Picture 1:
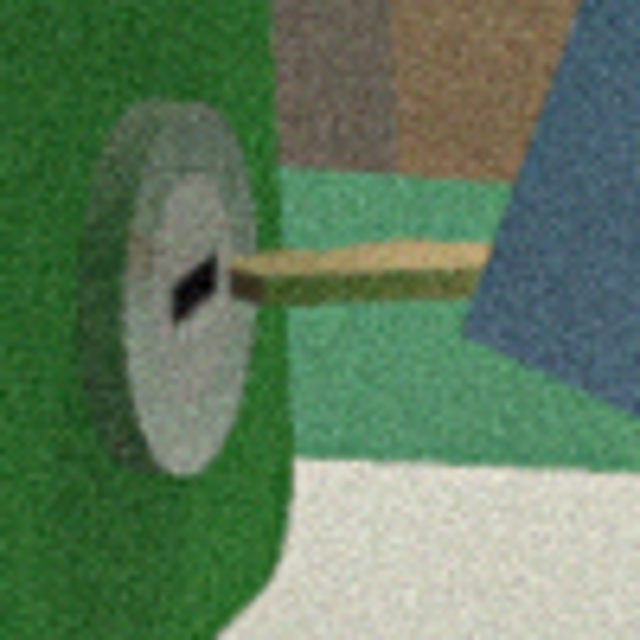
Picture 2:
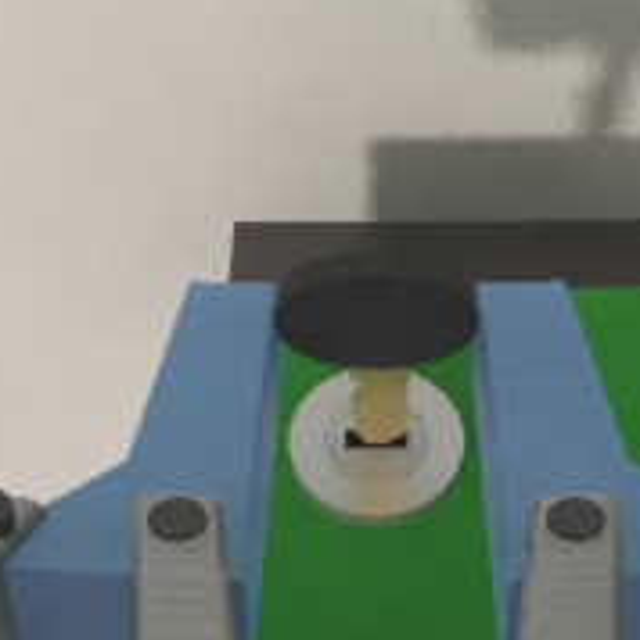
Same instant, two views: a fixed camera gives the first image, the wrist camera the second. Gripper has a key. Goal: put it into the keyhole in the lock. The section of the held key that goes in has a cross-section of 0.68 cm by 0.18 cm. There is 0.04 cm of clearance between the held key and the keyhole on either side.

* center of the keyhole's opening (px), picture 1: [193, 289]
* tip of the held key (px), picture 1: [233, 277]
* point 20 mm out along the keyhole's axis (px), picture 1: [540, 314]
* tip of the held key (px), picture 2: [376, 435]
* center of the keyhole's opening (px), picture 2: [376, 439]
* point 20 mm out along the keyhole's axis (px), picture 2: [376, 349]
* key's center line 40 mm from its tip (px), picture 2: [377, 267]
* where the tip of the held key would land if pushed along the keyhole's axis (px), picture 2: [376, 445]
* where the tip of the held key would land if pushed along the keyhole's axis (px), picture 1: [192, 274]
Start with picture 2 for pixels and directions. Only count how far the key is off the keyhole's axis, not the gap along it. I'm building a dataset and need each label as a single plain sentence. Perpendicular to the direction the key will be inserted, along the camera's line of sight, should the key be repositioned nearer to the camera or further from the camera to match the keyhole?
It should be repositioned further from the camera.
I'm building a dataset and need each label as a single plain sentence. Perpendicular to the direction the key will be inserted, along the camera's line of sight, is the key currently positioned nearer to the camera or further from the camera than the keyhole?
It is positioned nearer to the camera.
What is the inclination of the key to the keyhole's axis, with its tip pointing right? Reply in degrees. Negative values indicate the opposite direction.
0
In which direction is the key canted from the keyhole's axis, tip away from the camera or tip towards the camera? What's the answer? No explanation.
away
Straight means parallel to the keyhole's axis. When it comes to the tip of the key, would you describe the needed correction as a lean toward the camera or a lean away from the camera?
Toward
